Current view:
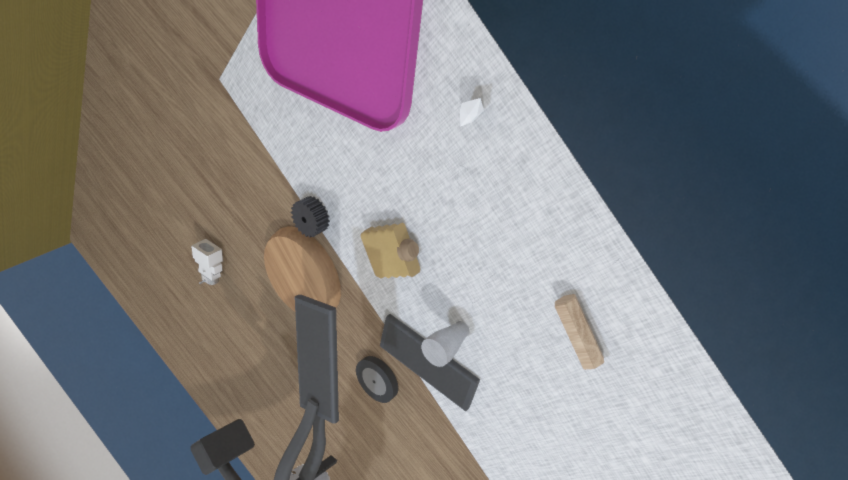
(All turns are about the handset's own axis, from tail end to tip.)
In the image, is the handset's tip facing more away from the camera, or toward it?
Toward
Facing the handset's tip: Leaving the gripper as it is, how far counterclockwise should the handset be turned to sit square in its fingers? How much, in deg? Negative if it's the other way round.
+5
